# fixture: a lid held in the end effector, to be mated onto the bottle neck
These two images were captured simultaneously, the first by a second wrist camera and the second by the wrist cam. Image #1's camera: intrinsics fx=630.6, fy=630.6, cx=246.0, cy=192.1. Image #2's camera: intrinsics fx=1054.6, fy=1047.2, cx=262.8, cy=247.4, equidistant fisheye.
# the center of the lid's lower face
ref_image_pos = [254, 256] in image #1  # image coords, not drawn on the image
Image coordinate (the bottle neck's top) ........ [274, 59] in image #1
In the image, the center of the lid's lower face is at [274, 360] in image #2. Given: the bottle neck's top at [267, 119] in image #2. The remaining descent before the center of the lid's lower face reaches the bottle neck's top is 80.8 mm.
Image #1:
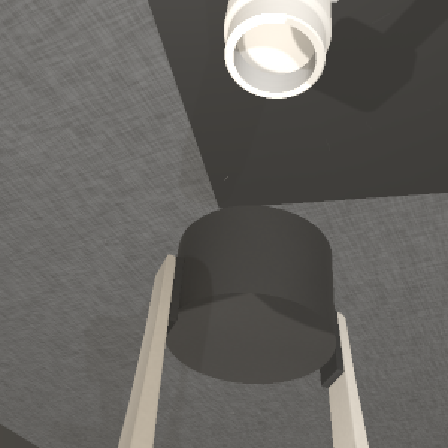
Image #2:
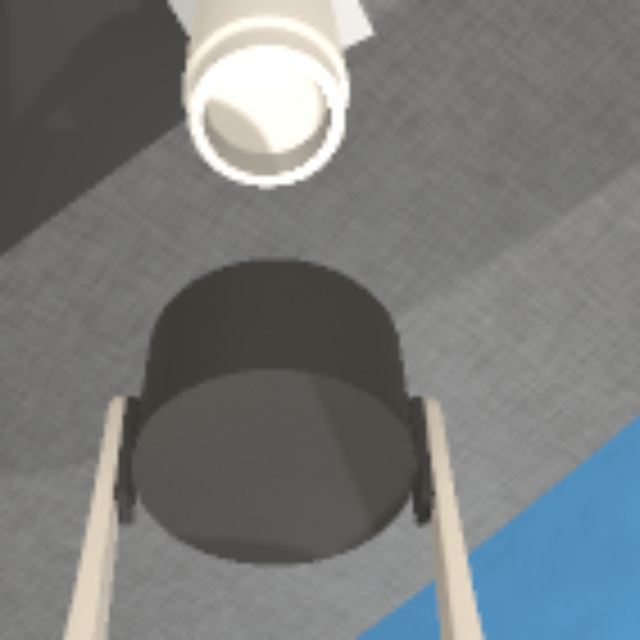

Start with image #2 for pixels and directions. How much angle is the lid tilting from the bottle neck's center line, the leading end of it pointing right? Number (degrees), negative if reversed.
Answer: 1.2
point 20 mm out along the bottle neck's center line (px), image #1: [270, 97]
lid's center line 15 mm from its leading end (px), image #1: [251, 309]
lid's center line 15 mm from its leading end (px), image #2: [274, 432]
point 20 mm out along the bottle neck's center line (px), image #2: [268, 163]
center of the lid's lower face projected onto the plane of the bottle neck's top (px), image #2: [267, 119]
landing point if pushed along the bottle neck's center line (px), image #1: [274, 59]
